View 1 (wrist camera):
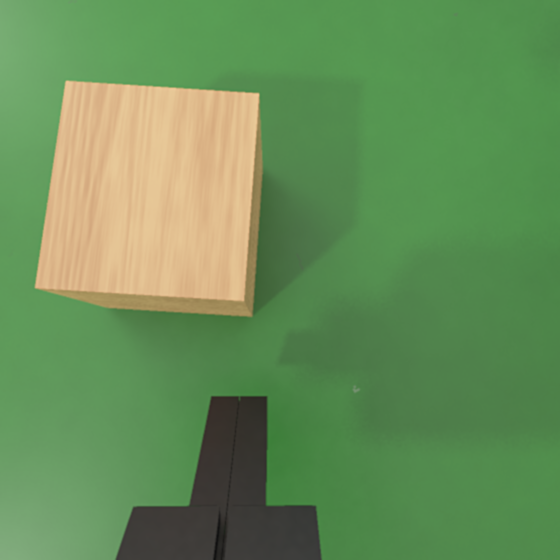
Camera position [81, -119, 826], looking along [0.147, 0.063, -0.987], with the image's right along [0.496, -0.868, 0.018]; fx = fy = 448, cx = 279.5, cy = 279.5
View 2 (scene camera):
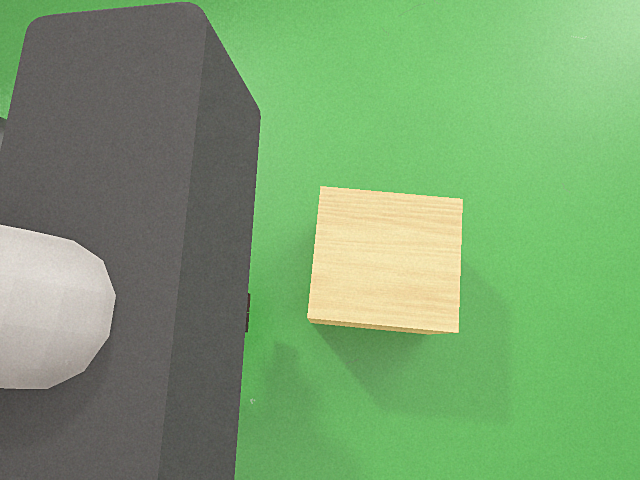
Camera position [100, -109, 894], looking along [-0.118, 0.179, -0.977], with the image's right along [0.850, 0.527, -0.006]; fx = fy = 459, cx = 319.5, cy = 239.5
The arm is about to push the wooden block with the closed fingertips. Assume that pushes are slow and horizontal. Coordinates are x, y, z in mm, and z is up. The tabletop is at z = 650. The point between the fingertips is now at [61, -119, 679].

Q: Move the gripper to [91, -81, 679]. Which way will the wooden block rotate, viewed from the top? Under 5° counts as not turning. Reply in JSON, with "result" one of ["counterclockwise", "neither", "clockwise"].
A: {"result": "neither"}

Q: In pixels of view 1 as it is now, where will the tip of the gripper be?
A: [189, 269]

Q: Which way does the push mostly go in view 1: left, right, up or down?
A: up

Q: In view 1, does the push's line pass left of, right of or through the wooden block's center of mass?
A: Through it

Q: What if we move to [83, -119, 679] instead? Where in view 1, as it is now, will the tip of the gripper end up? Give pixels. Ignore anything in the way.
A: [274, 347]

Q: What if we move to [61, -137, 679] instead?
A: [291, 438]
